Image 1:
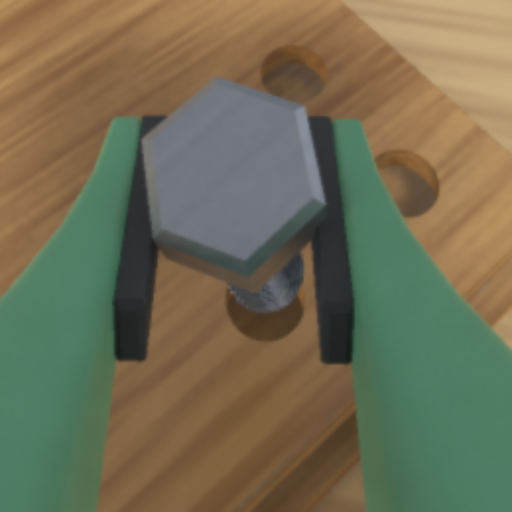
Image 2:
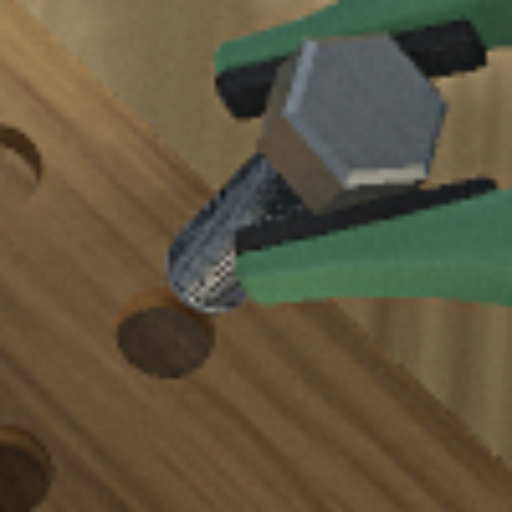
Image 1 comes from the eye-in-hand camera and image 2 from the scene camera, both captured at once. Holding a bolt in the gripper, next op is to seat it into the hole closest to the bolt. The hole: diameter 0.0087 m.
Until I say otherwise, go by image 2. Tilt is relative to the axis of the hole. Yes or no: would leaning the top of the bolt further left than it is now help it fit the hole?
yes
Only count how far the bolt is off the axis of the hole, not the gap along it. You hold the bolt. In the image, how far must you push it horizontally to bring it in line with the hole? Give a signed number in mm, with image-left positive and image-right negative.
+2.3 mm
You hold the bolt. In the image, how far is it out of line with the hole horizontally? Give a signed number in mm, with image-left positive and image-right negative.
-2.3 mm
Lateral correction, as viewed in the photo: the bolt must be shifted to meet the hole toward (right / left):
Left
